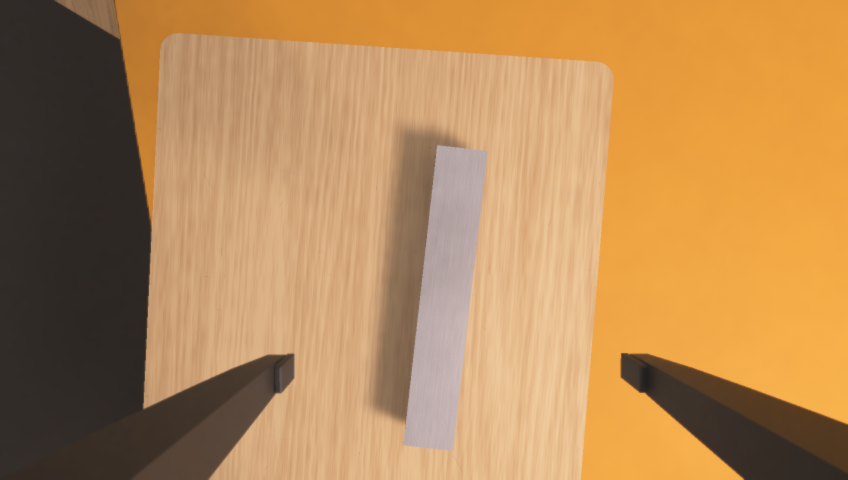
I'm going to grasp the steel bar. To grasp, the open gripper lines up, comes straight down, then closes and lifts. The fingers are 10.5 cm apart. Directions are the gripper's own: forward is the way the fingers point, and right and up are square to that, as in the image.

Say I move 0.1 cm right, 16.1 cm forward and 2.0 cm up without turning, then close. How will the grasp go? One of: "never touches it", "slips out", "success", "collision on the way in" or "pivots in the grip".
pivots in the grip
